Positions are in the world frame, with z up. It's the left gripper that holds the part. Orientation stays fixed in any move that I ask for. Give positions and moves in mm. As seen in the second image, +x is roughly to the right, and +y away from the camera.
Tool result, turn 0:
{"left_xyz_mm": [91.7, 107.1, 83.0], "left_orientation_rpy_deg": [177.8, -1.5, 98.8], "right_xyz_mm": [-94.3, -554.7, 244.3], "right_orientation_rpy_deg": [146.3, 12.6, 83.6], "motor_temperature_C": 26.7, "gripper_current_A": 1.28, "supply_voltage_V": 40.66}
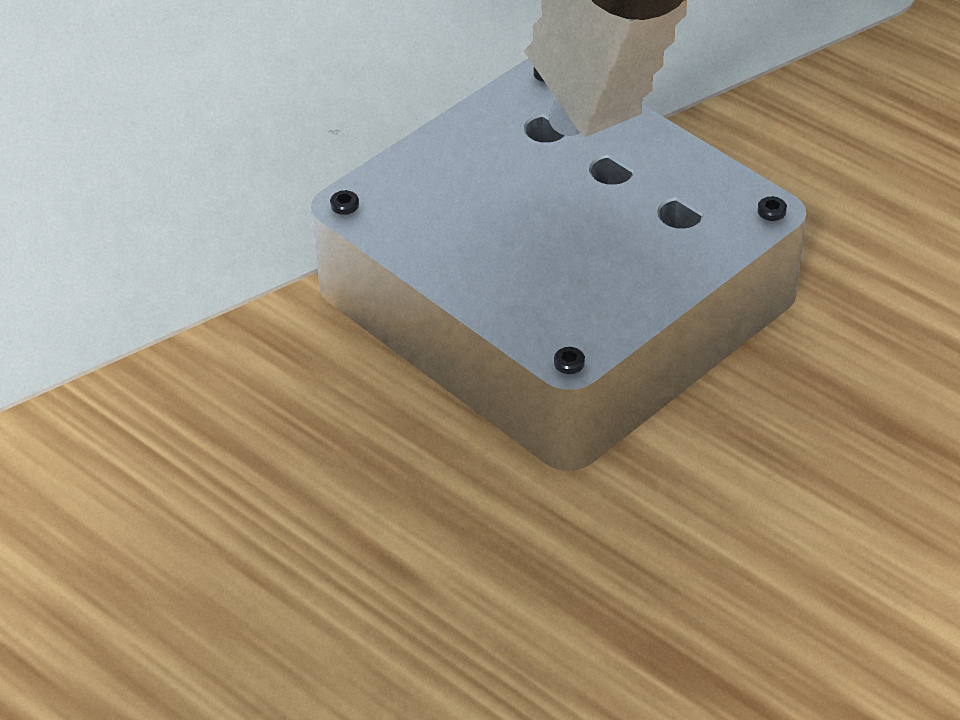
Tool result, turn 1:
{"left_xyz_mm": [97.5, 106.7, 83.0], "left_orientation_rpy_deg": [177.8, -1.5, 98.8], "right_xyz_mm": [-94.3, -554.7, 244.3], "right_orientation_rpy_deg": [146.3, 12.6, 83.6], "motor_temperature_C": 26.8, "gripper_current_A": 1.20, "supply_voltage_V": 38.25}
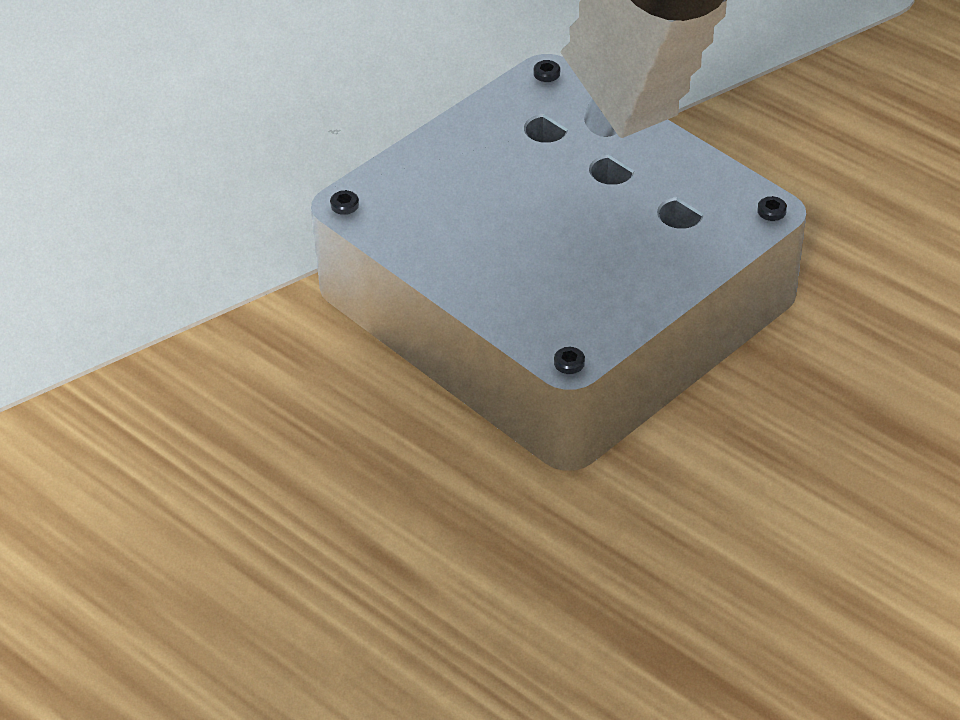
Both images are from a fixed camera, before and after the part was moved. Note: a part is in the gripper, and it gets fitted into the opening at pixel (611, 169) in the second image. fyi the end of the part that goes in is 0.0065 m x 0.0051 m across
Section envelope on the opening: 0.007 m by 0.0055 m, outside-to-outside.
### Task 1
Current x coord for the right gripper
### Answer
-94.3 mm
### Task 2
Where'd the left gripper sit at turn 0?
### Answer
[91.7, 107.1, 83.0]
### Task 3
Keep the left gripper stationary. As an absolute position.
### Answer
[97.5, 106.7, 83.0]
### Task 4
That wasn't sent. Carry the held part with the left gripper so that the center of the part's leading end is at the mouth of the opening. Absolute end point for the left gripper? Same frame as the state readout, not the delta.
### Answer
[99.3, 108.2, 71.2]
